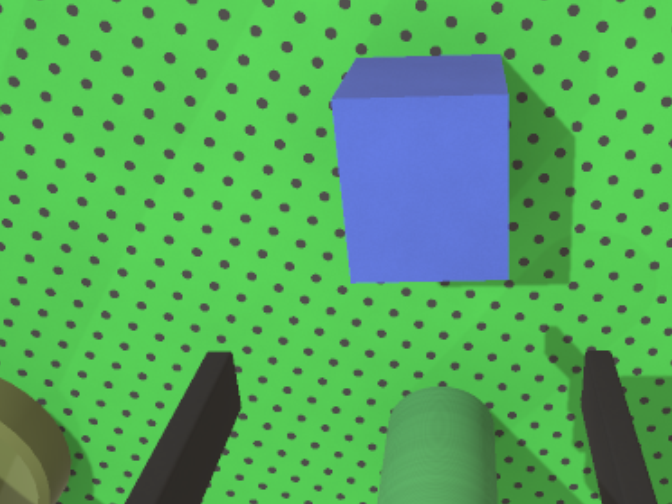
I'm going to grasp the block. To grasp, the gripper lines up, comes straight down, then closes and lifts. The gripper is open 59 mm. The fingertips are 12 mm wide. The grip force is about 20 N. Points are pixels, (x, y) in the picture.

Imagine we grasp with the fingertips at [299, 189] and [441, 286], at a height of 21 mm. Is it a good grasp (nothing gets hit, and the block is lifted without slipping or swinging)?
No
